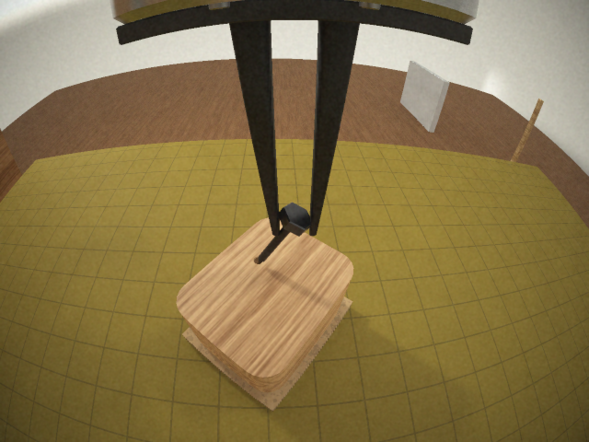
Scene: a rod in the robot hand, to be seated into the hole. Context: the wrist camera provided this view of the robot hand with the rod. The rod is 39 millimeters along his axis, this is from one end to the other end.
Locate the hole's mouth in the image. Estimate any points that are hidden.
(258, 260)
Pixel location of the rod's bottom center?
(259, 261)
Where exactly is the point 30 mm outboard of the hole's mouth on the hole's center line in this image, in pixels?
(255, 221)
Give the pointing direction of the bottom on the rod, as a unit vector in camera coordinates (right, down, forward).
[-0.52, 0.61, 0.60]
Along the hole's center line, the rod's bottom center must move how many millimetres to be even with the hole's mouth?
2.4 mm
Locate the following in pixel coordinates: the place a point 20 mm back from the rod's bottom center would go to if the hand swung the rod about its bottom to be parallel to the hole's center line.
(257, 236)
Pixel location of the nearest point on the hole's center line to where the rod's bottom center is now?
(258, 257)
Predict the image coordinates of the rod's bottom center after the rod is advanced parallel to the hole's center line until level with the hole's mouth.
(259, 263)
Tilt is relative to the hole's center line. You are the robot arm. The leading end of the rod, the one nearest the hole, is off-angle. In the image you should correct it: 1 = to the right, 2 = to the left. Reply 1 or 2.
1
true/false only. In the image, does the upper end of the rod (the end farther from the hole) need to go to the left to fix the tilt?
true
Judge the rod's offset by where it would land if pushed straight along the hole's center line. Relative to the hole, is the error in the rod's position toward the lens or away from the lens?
Toward the lens
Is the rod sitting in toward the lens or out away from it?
in
